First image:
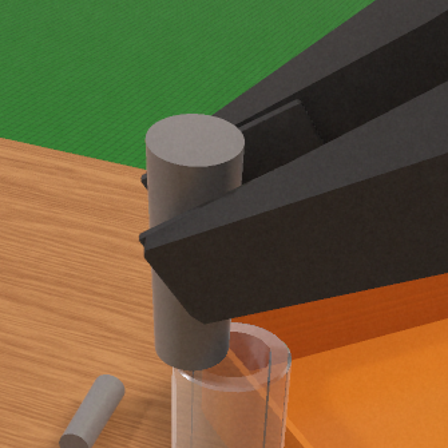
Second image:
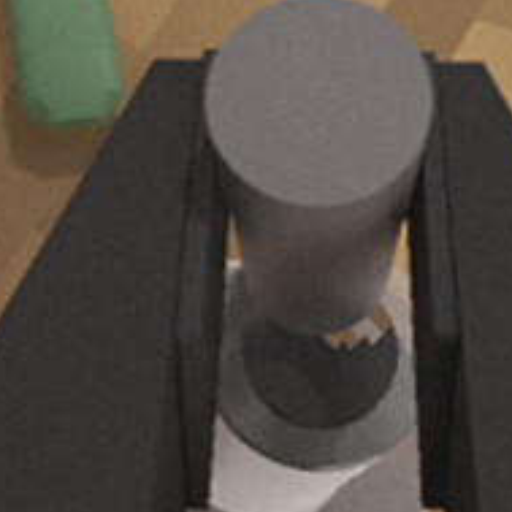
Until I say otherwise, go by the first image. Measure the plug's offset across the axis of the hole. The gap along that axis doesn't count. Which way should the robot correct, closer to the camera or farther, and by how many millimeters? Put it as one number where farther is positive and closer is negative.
+1.0 mm

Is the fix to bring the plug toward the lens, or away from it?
Away from the lens, 1.0 mm.

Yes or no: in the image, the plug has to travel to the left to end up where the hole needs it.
No

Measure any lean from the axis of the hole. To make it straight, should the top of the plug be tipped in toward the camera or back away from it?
It should be tipped 9 degrees back away from the camera.
